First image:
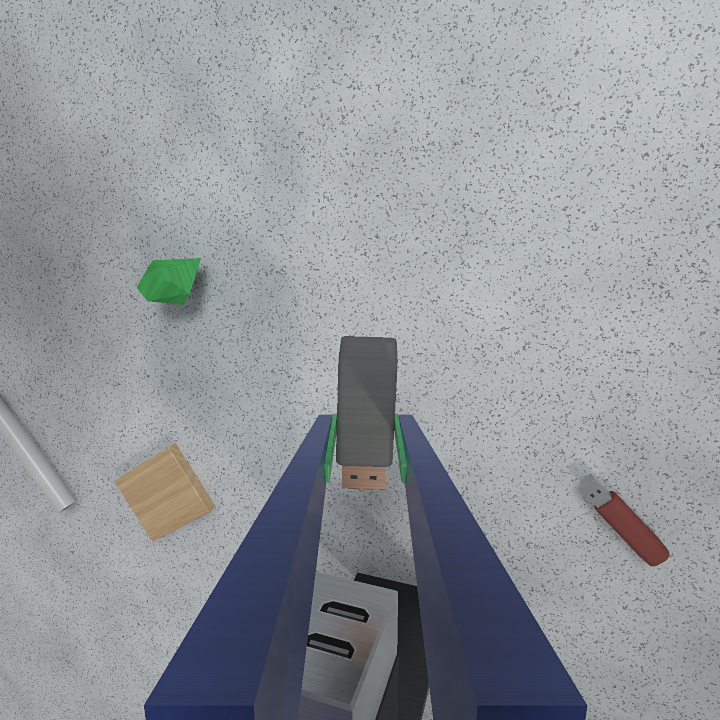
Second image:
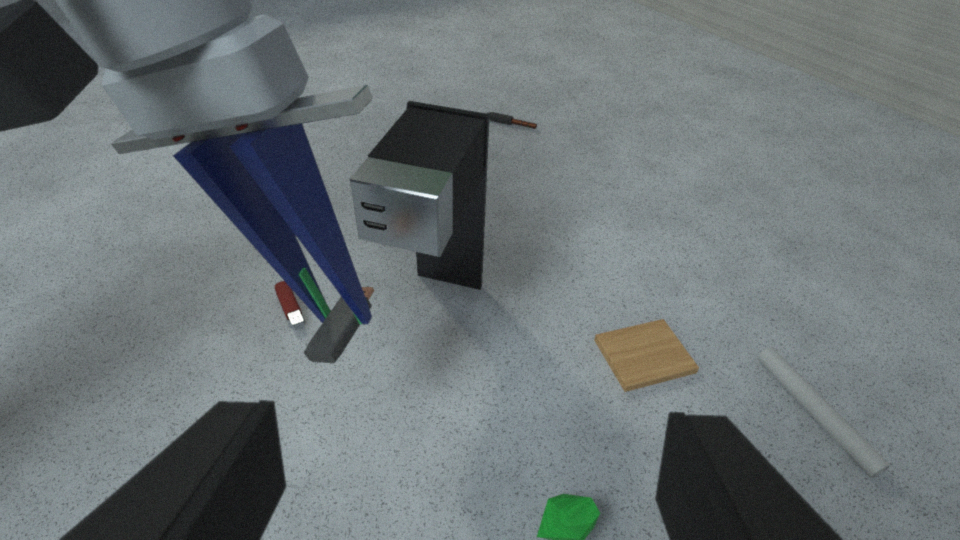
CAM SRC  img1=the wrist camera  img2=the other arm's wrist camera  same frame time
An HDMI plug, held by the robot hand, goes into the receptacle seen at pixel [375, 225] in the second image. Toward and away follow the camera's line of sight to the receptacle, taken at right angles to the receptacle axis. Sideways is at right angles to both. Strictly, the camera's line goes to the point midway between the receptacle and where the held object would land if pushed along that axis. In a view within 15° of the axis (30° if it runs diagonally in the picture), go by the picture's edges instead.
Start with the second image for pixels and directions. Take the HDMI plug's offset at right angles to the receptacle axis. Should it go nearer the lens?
Yes

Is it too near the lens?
No

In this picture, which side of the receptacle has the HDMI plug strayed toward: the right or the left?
It has strayed toward the right.

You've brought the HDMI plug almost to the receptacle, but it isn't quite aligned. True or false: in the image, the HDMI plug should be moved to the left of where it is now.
True

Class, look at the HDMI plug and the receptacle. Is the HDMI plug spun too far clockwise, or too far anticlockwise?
anticlockwise

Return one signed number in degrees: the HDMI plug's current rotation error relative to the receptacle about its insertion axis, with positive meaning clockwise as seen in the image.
-18.6

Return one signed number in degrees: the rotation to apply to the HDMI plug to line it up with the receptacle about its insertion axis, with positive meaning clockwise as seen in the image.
18.6

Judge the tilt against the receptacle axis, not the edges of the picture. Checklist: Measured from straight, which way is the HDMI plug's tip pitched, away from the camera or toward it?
The tip is pitched 2.1° toward the camera.
